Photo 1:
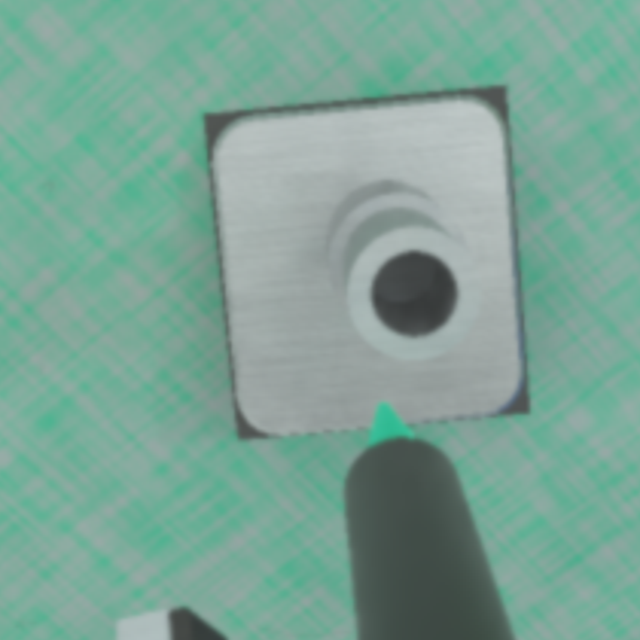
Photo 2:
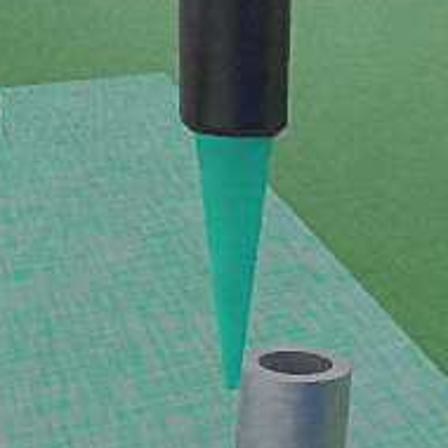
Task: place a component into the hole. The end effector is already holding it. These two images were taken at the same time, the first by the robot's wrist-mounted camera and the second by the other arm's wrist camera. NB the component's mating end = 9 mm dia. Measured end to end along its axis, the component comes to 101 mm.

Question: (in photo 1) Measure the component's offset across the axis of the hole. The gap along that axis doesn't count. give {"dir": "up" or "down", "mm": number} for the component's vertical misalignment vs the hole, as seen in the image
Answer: {"dir": "down", "mm": 14.3}

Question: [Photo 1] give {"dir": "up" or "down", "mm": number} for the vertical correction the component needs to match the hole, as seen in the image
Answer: {"dir": "up", "mm": 14.3}

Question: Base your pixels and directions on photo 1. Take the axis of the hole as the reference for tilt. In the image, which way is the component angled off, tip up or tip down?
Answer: Tip up

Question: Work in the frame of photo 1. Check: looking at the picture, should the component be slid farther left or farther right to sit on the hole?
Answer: Farther right

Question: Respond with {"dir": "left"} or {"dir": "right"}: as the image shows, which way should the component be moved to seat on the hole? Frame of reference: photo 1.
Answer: {"dir": "right"}

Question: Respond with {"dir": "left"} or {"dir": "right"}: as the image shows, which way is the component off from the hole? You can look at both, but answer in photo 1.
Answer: {"dir": "left"}
